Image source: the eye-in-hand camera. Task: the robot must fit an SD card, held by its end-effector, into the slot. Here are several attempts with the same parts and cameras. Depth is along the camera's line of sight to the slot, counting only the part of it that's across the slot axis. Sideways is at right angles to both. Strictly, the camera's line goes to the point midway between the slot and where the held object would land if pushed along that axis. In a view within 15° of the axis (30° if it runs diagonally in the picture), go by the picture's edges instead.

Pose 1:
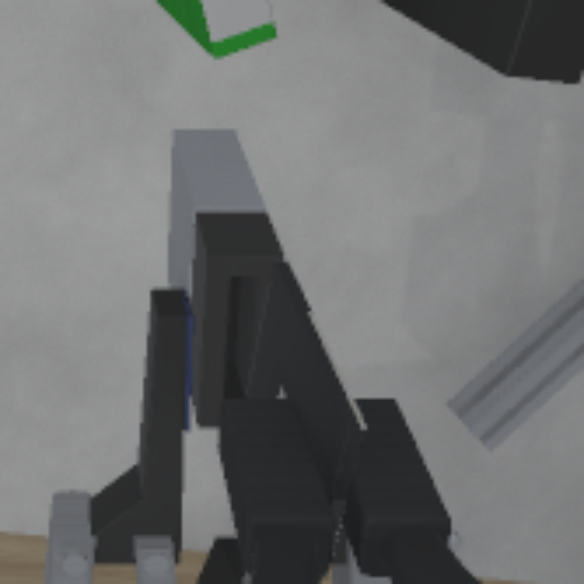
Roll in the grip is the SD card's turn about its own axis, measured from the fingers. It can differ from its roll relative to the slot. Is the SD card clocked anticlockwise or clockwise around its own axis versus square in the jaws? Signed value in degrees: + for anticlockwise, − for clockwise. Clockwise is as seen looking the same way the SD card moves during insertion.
-6
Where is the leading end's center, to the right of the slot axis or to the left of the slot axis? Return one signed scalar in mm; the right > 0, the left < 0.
4.7
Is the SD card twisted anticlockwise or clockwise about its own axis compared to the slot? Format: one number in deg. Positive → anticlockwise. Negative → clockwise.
-6
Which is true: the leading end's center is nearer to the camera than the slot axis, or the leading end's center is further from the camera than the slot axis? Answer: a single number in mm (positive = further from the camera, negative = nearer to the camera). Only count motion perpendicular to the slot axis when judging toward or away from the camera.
-16.3
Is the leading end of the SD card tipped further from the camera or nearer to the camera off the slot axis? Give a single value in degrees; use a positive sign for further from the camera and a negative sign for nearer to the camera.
-4
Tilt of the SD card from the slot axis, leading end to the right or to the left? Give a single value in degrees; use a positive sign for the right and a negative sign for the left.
-3
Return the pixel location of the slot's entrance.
[240, 345]
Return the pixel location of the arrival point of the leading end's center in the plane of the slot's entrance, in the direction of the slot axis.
[243, 257]

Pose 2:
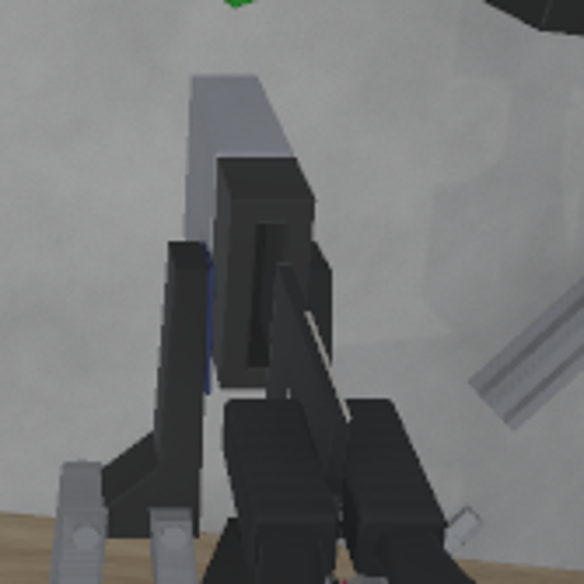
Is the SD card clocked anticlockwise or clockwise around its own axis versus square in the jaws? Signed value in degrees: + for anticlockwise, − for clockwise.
0
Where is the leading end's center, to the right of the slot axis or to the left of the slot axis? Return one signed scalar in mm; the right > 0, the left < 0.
0.0
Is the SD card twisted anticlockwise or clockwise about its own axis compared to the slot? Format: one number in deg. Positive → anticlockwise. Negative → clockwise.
0
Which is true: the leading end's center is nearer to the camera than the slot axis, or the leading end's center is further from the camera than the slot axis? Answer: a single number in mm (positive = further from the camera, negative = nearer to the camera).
0.0
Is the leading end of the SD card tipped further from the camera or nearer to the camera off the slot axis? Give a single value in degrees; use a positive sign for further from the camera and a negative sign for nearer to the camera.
0
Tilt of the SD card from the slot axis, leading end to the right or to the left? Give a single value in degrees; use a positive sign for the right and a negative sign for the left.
0
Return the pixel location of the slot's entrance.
[266, 299]
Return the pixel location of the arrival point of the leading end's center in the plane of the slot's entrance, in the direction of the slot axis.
[266, 299]

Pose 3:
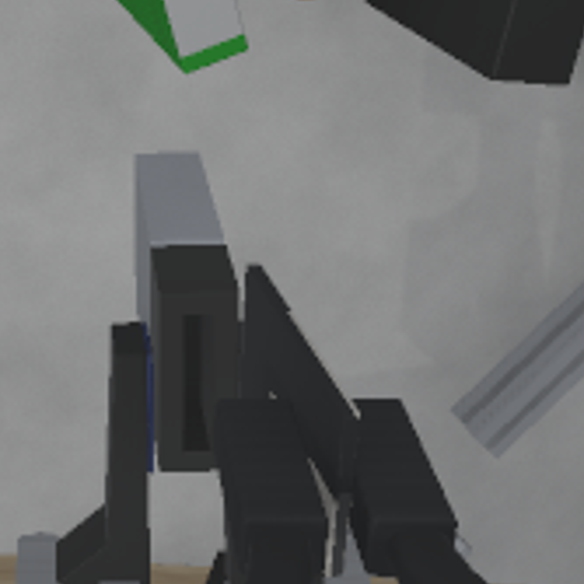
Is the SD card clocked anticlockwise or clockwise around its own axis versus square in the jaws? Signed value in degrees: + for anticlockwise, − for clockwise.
0
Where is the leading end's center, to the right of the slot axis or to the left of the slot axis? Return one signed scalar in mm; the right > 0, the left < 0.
9.2
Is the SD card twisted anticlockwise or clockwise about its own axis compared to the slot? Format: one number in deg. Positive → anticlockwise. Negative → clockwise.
-2
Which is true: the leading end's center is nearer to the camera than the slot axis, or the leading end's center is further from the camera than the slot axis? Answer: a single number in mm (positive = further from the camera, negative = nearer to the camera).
-15.0
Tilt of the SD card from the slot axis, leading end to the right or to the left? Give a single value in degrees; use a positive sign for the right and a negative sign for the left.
-10
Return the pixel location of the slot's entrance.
[198, 386]
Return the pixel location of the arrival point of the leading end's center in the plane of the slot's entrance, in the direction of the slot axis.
[237, 296]

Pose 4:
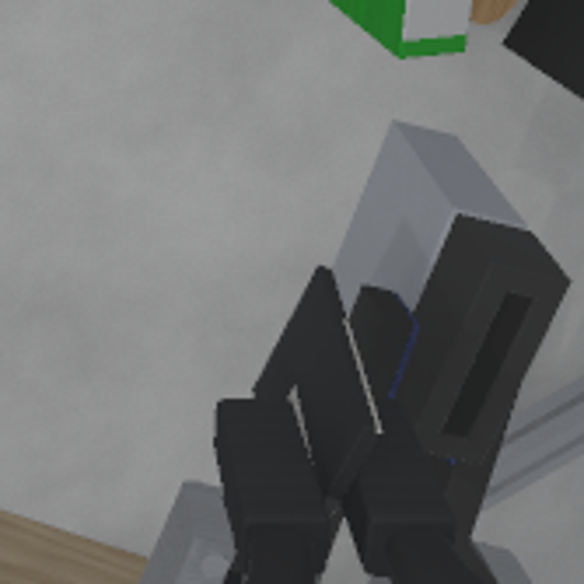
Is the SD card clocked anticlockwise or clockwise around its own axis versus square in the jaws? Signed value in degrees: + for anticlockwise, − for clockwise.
-19
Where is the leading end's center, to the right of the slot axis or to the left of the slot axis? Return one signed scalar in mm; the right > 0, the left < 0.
-23.8
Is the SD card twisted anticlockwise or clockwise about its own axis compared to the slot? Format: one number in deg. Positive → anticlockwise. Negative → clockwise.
-5
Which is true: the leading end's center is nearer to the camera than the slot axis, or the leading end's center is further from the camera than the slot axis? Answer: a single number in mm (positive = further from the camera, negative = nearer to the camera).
-20.2
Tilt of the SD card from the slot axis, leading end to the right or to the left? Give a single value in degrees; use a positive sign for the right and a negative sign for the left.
4
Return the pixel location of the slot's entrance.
[487, 368]
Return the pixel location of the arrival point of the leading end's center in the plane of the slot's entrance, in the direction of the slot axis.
[289, 326]

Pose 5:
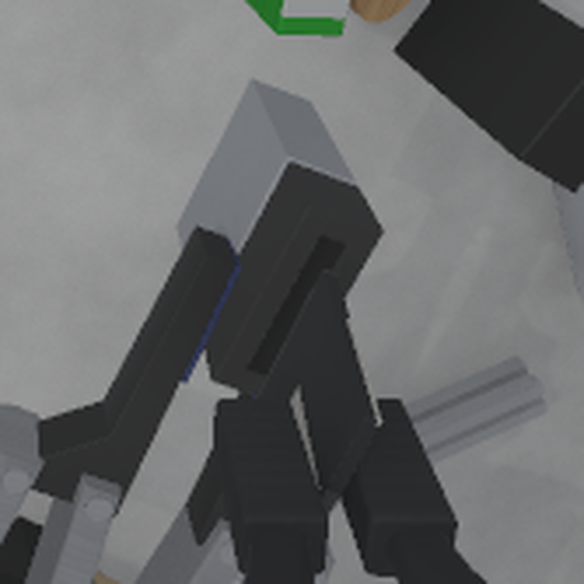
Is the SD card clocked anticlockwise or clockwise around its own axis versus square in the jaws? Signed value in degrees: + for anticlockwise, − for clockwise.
-20
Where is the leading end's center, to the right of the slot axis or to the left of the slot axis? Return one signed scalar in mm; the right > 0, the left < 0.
-1.4
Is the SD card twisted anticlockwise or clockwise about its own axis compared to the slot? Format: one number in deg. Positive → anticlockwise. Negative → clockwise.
2
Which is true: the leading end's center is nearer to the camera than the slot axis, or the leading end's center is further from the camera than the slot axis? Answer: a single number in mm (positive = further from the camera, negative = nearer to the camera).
-1.4
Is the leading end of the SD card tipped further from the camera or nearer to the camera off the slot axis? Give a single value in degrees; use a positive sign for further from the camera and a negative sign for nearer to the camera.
4
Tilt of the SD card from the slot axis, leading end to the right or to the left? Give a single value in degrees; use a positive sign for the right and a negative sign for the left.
4
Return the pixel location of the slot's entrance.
[296, 309]
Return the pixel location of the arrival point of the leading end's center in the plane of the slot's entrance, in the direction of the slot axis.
[284, 305]

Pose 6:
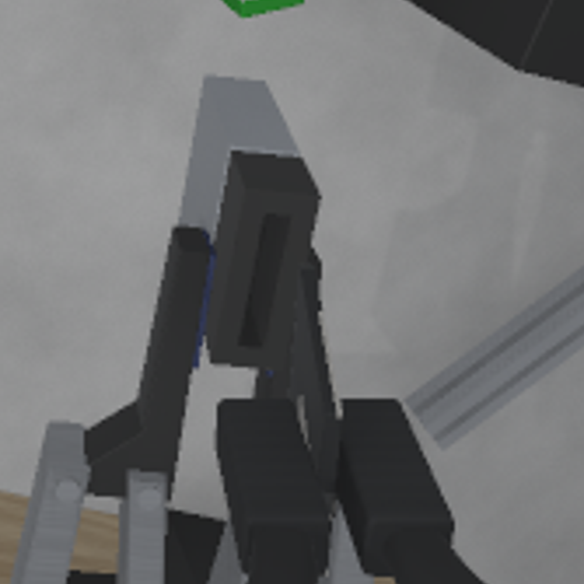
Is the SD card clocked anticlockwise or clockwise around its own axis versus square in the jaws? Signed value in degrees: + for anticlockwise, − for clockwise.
0
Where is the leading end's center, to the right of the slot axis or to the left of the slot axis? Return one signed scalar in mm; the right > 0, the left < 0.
2.7
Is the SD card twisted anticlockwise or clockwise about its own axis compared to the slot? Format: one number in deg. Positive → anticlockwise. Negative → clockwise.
7
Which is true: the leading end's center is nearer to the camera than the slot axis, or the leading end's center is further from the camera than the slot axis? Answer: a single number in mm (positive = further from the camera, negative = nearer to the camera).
-5.2
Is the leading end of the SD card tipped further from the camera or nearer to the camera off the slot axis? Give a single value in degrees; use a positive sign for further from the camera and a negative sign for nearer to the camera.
4
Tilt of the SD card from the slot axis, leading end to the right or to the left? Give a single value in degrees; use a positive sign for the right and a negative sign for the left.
7
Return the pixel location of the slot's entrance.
[264, 284]
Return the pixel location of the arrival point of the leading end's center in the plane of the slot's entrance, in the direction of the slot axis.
[271, 254]
